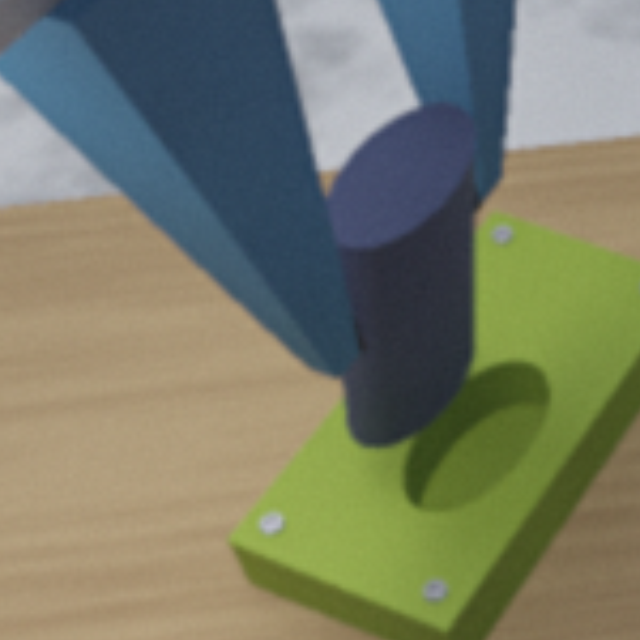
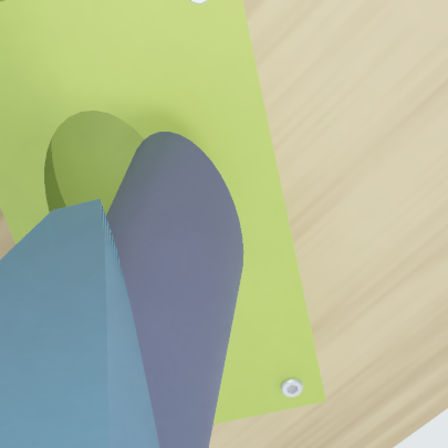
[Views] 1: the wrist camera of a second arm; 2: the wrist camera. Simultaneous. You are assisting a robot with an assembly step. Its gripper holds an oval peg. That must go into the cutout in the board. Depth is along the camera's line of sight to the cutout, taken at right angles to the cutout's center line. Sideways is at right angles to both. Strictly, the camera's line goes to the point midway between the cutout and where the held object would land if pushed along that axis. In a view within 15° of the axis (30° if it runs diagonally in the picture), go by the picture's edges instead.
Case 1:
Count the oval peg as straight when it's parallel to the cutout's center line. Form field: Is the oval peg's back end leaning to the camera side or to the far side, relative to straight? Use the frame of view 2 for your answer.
The back end leans 3° to the far side.
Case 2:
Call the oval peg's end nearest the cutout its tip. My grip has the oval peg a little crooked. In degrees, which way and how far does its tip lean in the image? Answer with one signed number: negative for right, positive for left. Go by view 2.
-12°
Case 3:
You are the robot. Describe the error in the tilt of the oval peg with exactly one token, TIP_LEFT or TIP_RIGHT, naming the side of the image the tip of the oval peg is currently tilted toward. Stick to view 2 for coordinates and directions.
TIP_RIGHT
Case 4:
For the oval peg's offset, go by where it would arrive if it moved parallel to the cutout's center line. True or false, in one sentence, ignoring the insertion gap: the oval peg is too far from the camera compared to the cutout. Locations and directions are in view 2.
False, it is not too far from the camera.
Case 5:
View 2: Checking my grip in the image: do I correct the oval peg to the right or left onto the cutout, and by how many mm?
Left, 11.0 mm
